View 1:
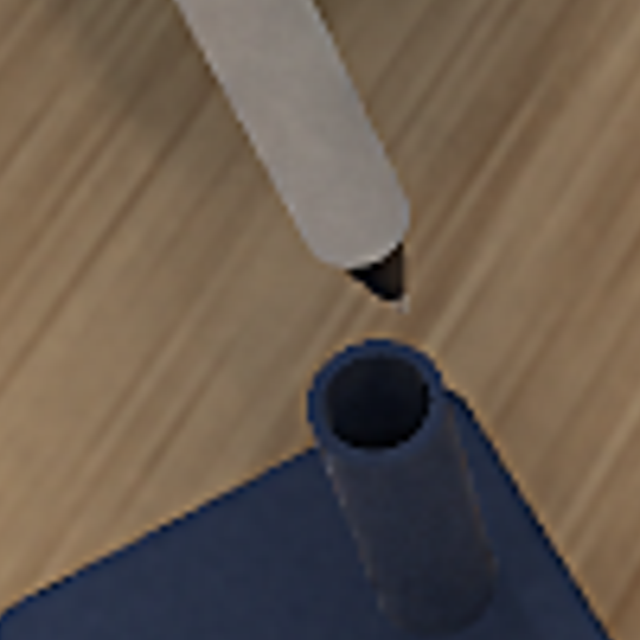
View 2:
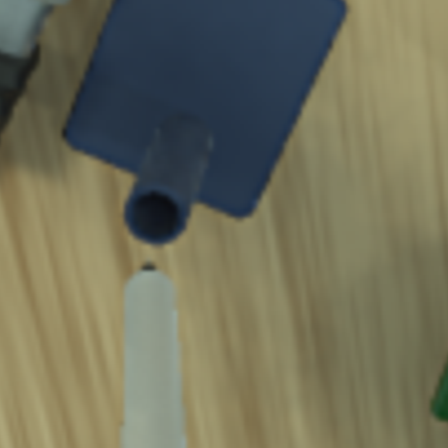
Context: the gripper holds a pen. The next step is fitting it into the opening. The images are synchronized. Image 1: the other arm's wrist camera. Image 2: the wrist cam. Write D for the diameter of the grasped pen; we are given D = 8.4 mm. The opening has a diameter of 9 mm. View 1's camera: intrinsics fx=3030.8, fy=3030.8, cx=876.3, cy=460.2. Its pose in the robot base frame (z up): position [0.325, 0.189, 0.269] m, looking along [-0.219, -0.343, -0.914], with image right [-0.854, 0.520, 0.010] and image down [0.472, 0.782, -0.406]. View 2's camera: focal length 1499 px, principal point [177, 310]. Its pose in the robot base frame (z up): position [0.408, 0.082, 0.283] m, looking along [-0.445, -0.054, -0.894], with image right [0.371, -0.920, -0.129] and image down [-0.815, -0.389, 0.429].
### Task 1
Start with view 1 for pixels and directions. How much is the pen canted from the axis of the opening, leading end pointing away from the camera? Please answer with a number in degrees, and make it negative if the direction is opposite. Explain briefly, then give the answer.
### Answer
Leading end at [401, 309]
30 mm back along its center line: [292, 93]
If it were straight, that would be at [346, 120]
The difference has a component of 43.7 px away from the camera
At about 11.94 px/mm, that's 43.7 / 11.94 = 3.7 mm
Its back end leans asin(3.7 / 30) = 7° that way, so its leading end points toward the camera
Final answer: -7
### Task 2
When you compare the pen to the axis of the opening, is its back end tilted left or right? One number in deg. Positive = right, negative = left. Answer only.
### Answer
-6
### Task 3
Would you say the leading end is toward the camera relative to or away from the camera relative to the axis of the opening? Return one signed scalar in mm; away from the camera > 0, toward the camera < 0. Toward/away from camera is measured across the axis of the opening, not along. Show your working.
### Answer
View 1: leading end at [401, 309], opening at [376, 402]
View 2: leading end at [148, 262], opening at [155, 215]
Let g be the gap along the axis, d the offset away from view 1's camera, and s the offset to the right in view 1
s ≈ 4.2 mm
In view 1 it looks 6.4 mm out along the axis: 0.45 g + 0.89 d - 0.02 s = 6.4
In view 2 it looks 1.7 mm across the axis (right is positive): 0.97 d - 0.25 s = 1.7
Solving: g = 8.8 mm, d = 2.8 mm
Final answer: 2.8
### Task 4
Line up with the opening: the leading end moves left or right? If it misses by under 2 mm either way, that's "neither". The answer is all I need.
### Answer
Left
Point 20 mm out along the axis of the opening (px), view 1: [339, 291]
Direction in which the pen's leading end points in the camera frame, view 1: [0.13, 0.48, 0.87]
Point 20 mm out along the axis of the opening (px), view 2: [138, 260]
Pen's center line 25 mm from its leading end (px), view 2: [150, 324]
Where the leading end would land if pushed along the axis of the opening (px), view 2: [155, 242]
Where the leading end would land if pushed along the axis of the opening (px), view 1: [416, 357]
